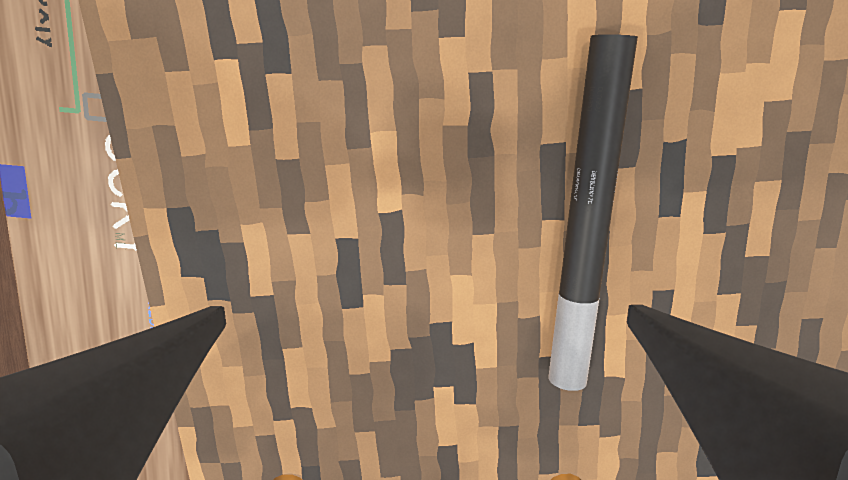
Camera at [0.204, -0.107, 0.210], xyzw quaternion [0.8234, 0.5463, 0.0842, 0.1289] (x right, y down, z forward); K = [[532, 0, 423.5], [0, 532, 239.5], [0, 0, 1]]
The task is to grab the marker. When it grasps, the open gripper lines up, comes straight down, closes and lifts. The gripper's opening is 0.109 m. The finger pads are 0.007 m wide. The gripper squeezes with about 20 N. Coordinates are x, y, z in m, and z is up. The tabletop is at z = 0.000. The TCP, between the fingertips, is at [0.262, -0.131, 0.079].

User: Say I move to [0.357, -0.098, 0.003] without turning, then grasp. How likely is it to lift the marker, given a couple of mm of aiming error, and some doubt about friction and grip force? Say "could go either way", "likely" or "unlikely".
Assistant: unlikely

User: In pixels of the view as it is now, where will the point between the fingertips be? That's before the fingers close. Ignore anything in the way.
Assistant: [575, 392]

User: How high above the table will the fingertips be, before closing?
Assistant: 0.003 m

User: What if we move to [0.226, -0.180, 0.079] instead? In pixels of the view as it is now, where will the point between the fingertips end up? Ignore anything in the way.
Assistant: [202, 265]

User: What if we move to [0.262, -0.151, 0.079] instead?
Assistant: [359, 340]

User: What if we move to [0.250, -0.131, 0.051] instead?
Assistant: [411, 245]

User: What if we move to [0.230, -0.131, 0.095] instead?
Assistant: [371, 229]

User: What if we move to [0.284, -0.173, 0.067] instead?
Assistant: [330, 403]

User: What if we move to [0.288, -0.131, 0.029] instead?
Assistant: [452, 314]

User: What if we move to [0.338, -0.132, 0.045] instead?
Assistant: [502, 447]

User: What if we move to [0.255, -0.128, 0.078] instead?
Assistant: [425, 286]
